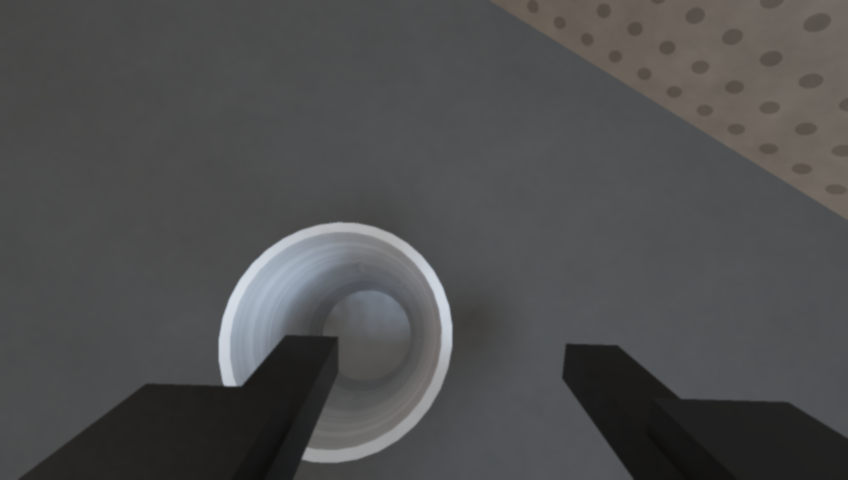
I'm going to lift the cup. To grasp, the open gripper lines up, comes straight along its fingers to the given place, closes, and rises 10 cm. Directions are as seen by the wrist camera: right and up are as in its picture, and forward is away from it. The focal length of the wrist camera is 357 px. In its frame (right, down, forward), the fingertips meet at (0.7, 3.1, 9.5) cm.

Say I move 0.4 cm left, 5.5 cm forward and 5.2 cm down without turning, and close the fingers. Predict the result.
The fingers miss it, and close on air.
